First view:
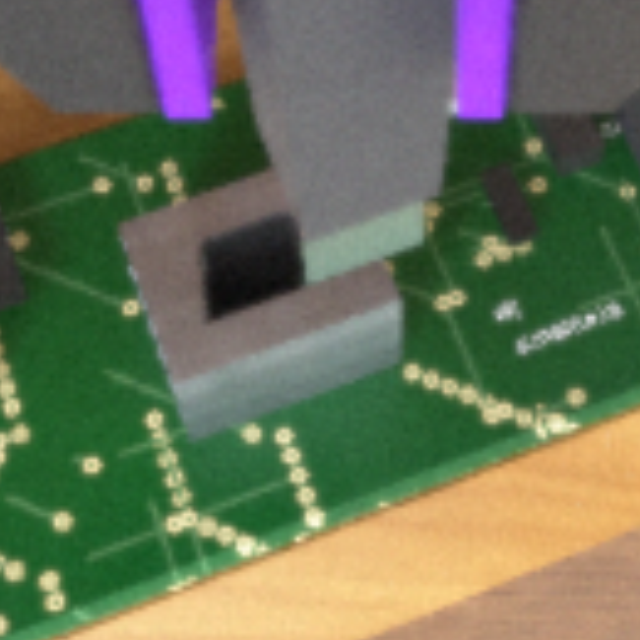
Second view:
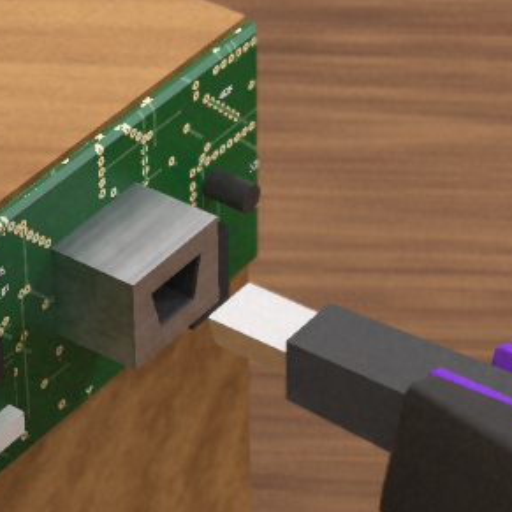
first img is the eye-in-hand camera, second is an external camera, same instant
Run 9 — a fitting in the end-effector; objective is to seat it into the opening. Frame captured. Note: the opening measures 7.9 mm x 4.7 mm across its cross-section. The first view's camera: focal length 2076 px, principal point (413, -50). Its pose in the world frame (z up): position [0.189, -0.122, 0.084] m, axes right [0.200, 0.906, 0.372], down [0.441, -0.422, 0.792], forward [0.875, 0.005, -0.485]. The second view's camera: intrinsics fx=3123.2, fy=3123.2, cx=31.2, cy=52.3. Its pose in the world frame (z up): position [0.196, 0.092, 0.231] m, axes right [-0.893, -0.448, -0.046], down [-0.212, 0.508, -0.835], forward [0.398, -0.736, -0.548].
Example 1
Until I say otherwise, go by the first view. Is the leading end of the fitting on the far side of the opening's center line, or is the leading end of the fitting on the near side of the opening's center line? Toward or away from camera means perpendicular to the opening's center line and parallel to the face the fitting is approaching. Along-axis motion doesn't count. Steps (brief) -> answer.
The first view: leading end at (352, 235), opening at (257, 261)
The second view: leading end at (228, 315), opening at (176, 293)
Let g be the gap along the axis, d the offset away from the first view's camera, and s the offset to the right in the first view
s ≈ 5.6 mm
In the first view it looks 0.5 mm out along the axis: 0.4 g + 0.92 d - 0.05 s = 0.5
In the second view it looks 5.5 mm out along the axis: 0.87 g + 0.24 d - 0.42 s = 5.5
Solving: g = 10.0 mm, d = -3.5 mm
Answer: Near side
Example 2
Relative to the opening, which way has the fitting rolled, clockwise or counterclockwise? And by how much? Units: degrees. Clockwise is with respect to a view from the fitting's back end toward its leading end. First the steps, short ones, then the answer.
Across its leading end, its midline runs from (296, 255) to (408, 214)
Matched to the opening, that would run from (296, 255) to (408, 214)
So it's rolled about 0°
Answer: 0°
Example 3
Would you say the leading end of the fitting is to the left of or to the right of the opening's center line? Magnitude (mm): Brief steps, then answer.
Leading end at (352, 235), opening at (257, 261)
Gap along the axis ≈ 9.9 mm
Pushed straight in, it lands at (356, 302)
Its miss has a component of 93.9 px right
Scale that way ≈ 16.74 px/mm
Offset = 93.9 / 16.74 = 5.6 mm
Answer: 5.6 mm right
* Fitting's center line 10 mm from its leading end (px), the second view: (311, 352)
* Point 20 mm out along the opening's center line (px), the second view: (339, 366)
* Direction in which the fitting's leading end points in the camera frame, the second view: [-0.77, -0.32, 0.55]
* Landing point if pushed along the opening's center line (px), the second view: (148, 279)
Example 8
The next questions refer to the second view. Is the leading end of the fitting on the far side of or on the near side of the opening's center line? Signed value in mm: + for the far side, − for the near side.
-6.5
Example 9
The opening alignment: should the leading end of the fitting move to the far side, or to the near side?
Far side
